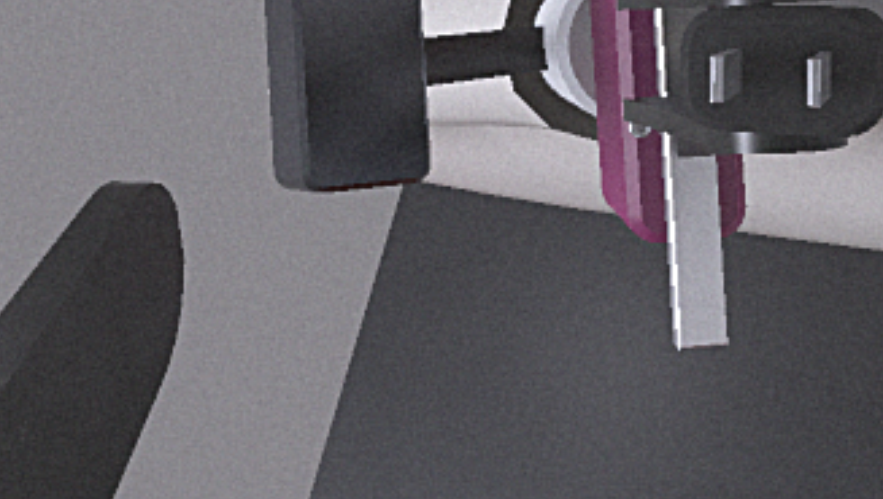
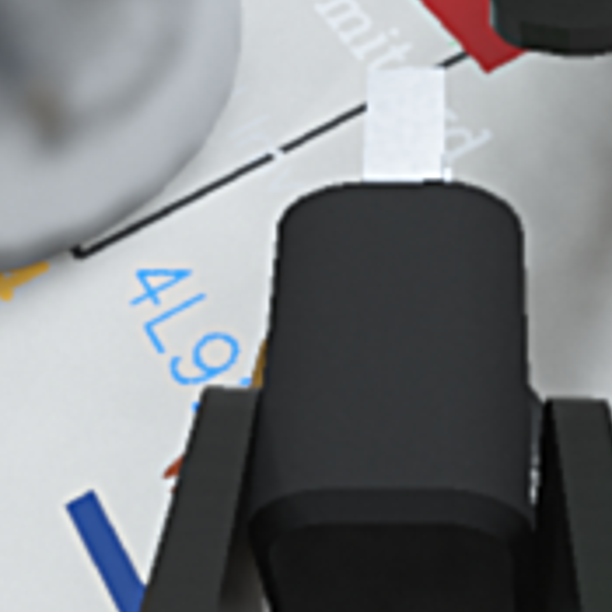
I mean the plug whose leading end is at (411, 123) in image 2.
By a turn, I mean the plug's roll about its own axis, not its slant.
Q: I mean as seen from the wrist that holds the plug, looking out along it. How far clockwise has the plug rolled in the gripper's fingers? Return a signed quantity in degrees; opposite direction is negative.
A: -5

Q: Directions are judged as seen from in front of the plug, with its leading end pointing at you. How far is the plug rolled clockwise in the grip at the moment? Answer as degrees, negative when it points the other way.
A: 5

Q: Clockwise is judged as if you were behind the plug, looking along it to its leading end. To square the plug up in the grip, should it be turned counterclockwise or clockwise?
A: Clockwise
